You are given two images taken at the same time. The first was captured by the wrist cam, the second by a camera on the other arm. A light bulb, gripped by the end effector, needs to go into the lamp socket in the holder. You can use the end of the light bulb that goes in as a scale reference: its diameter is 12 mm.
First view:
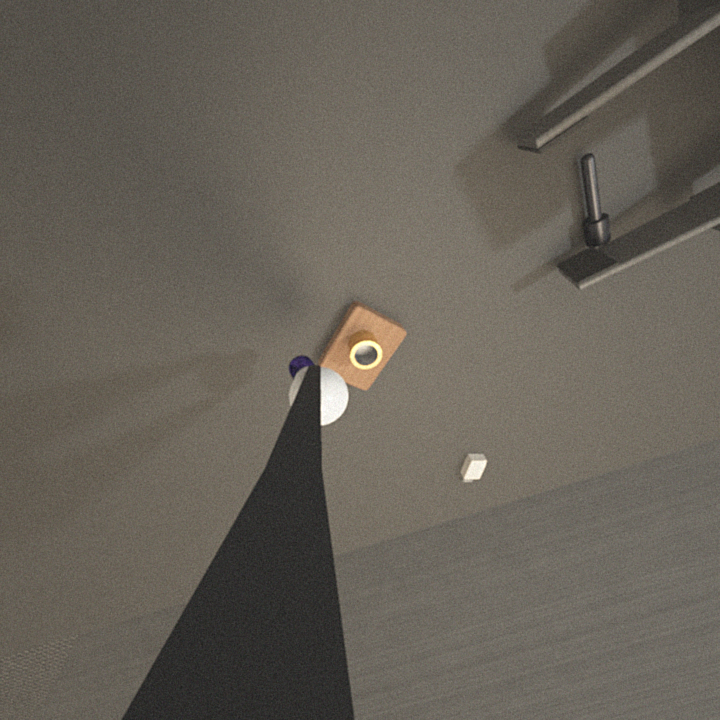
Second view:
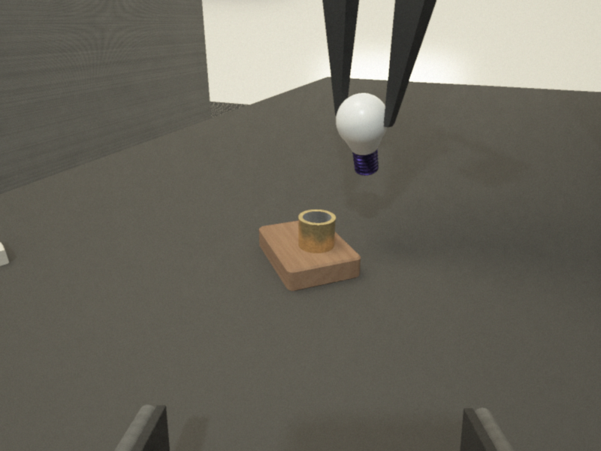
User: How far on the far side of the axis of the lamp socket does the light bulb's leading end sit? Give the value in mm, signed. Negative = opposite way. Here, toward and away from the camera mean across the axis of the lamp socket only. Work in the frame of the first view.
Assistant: -7
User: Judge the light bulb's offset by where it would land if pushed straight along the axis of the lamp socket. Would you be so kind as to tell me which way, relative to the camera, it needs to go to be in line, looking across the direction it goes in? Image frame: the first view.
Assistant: Away from the camera
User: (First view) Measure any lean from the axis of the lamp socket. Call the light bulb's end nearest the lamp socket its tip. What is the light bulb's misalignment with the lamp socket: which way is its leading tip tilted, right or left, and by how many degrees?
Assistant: Left, 18.7 degrees
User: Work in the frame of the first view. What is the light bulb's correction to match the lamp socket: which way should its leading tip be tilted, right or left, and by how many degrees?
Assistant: Right, 18.7 degrees
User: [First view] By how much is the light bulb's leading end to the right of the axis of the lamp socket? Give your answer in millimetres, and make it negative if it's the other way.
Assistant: -33
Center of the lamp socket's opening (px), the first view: (366, 355)
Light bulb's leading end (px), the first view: (300, 366)
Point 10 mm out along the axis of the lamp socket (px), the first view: (369, 365)
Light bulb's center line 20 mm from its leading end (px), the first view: (314, 387)
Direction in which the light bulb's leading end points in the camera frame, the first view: [-0.44, -0.44, 0.78]
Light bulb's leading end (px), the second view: (366, 169)
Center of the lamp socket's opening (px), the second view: (317, 216)
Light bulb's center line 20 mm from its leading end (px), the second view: (363, 132)
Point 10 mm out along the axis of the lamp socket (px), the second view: (317, 196)
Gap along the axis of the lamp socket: 15 mm
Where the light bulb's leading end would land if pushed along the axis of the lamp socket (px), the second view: (364, 198)
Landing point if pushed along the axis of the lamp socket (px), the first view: (301, 350)
